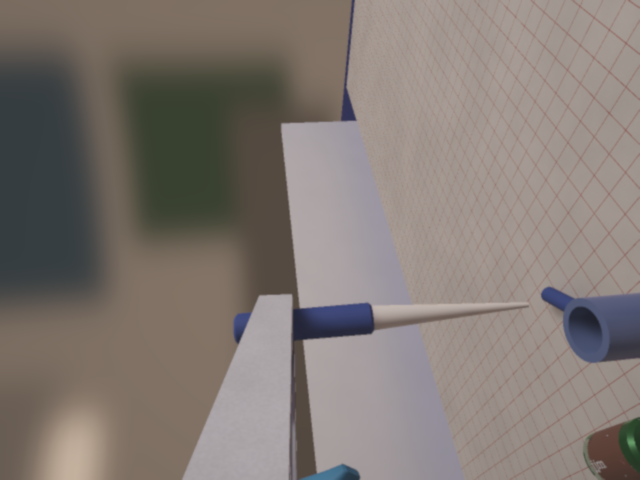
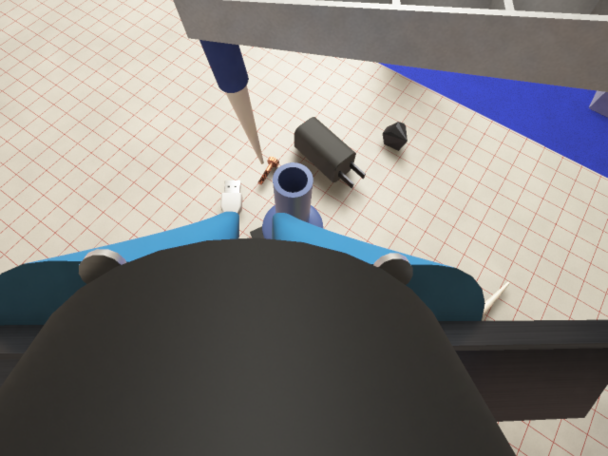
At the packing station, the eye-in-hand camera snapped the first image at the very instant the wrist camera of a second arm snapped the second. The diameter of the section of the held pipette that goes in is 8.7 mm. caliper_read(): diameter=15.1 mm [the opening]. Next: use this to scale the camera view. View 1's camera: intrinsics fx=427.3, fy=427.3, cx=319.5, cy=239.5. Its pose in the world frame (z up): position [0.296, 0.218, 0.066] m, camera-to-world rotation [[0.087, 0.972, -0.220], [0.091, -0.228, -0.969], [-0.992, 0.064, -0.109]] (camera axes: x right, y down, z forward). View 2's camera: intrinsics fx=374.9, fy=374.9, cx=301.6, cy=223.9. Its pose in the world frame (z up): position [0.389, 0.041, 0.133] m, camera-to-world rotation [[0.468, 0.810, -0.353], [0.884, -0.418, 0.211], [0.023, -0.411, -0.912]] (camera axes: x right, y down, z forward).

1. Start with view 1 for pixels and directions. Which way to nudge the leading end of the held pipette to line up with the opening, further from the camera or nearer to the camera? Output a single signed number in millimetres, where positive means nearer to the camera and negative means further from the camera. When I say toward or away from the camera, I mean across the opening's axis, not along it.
12
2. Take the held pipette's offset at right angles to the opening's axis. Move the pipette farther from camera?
No
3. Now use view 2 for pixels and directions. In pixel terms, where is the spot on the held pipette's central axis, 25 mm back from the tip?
(251, 132)
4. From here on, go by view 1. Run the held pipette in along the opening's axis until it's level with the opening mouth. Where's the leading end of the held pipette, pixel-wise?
(555, 302)
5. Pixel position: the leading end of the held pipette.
(527, 304)
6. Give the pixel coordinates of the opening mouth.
(584, 329)
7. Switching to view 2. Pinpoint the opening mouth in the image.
(292, 179)
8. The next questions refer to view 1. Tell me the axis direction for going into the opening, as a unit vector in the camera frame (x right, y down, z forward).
[0.99, -0.06, 0.11]
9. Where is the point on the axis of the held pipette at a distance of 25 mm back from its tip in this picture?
(456, 310)
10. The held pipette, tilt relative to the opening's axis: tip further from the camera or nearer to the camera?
nearer
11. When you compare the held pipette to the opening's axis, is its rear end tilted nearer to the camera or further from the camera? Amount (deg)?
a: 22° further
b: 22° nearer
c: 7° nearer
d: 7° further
d
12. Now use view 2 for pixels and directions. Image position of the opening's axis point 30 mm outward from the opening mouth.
(292, 143)
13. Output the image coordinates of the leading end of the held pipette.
(262, 162)
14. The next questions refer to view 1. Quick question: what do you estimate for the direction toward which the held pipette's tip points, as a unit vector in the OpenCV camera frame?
[1.00, -0.09, -0.01]
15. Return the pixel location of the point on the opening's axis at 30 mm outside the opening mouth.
(495, 338)
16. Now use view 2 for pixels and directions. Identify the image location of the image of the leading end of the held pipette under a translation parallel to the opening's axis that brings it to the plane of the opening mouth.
(263, 173)
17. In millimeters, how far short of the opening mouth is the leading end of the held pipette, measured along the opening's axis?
10 mm
